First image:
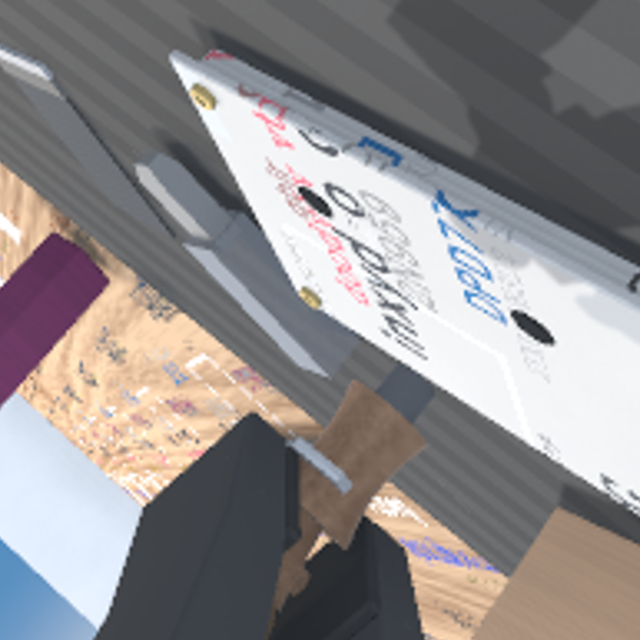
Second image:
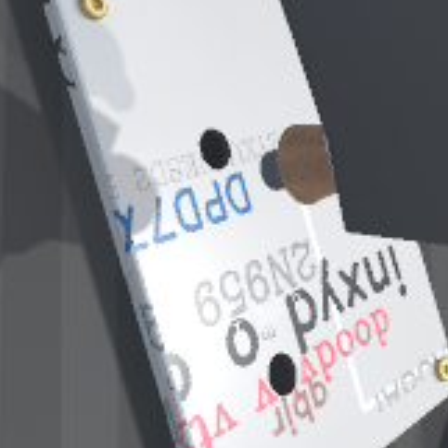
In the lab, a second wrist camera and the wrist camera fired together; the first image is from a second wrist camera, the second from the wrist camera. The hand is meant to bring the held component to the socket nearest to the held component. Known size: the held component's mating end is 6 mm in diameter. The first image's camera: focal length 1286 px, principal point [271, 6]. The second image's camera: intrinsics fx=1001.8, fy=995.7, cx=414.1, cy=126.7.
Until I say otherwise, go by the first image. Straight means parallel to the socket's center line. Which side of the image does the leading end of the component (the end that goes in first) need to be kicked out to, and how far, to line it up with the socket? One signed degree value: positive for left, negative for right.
2°

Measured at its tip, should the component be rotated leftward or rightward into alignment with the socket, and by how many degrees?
Leftward, 2°

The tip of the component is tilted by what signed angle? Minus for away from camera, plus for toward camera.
+3°

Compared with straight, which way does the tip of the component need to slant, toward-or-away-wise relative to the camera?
Away from the camera

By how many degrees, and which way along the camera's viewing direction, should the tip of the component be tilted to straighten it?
3° away from the camera

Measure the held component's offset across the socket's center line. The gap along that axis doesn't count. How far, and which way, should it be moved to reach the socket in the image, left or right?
7.8 mm right

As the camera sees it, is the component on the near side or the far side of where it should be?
the near side

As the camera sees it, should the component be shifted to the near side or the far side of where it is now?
the far side
